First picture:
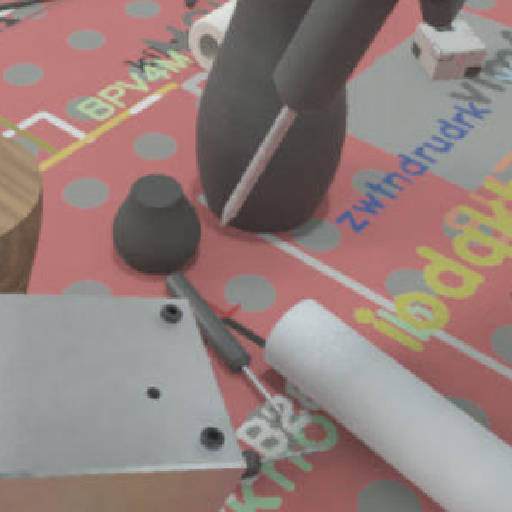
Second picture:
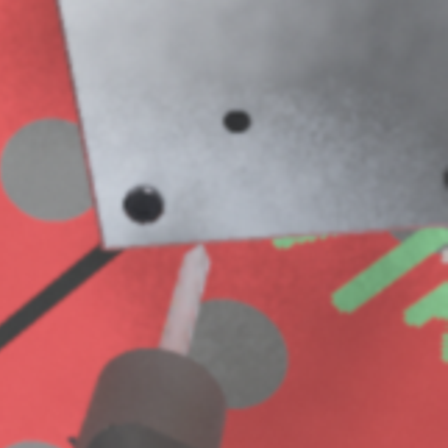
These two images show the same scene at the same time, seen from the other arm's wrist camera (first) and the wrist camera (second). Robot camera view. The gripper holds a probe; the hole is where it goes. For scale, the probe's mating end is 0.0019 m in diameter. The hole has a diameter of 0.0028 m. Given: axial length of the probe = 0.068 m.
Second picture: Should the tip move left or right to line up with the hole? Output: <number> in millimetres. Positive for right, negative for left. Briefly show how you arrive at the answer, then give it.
Tip at (200, 245), hole at (236, 121)
Gap along the axis ≈ 40.2 mm
Pushed straight in, it lands at (222, 113)
Its miss has a component of 15.8 px left
Scale that way ≈ 10.43 px/mm
Offset = 15.8 / 10.43 = 1.5 mm
Answer: 1.5
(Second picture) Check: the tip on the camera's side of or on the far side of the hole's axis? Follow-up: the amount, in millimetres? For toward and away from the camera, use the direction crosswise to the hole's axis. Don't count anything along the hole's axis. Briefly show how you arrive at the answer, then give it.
The second picture: tip at (200, 245), hole at (236, 121)
The first picture: tip at (221, 225), hole at (154, 393)
Let g be the gap along the axis, d the offset away from the second picture's camera, and s the offset to the right in the second picture
s ≈ -1.5 mm
In the second picture it looks 10.3 mm out along the axis: 0.27 g + 0.96 d + 0.02 s = 10.3
In the first picture it looks 26.0 mm out along the axis: 0.68 g + 0.19 d + 0.71 s = 26.0
Solving: g = 39.9 mm, d = -0.5 mm
Answer: 0.5 mm to the camera's side
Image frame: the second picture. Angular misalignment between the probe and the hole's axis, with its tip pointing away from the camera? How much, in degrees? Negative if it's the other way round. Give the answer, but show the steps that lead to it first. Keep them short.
If it were straight, the probe would be seen about 21° from end-on
It's seen about 28° from end-on
Its rear end leans 28 - 21 = 7° away from the camera, so its tip points towards the camera
Answer: -7
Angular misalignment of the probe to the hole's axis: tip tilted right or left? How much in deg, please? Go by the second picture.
2° right
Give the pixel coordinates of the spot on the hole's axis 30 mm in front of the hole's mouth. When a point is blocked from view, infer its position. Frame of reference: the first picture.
(204, 271)
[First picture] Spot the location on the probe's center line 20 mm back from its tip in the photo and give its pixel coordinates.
(289, 112)
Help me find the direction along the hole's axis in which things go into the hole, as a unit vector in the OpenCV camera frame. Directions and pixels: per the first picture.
[-0.26, 0.66, 0.71]
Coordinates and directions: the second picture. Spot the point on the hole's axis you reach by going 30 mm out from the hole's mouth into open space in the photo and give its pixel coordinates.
(225, 215)
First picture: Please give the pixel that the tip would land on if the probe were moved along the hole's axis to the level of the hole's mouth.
(149, 399)
